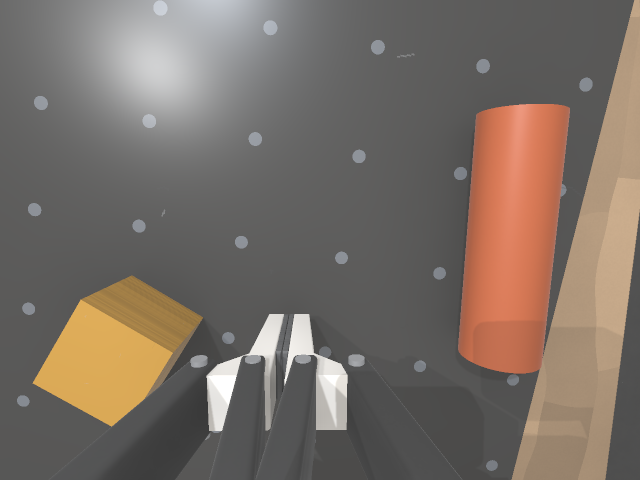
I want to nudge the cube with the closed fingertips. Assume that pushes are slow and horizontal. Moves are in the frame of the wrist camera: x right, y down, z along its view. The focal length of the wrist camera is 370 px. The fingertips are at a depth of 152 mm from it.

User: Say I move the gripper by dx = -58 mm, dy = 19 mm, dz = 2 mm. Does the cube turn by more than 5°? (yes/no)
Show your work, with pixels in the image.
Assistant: The push goes from (289, 333) to (150, 377).
In the image, it goes mostly left.
The center of mass is at (128, 346). Projected to the push's height, it's at (139, 337).
The push's line passes below the center of mass.
Pushing left, below the center of mass, turns it clockwise.
Answer: yes

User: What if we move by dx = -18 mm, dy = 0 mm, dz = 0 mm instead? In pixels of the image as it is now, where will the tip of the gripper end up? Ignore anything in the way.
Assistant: (245, 333)
